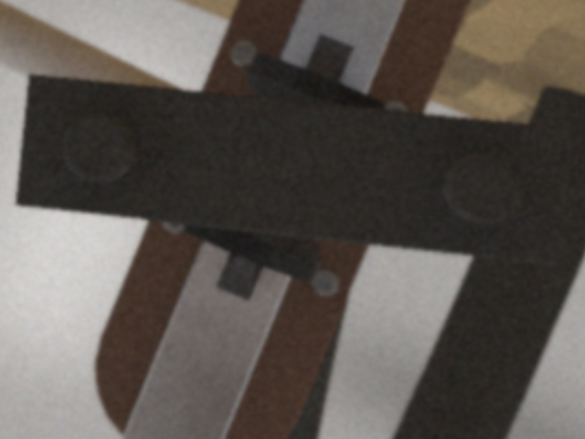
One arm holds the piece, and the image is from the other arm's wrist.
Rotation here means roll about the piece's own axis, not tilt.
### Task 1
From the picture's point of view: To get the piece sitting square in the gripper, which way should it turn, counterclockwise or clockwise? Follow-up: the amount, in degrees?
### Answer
clockwise, 16 degrees
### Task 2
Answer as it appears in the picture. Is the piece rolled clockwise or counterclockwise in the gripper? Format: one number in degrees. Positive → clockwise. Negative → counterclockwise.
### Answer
-16
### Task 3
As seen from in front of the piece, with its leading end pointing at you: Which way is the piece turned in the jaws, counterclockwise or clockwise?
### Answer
counterclockwise
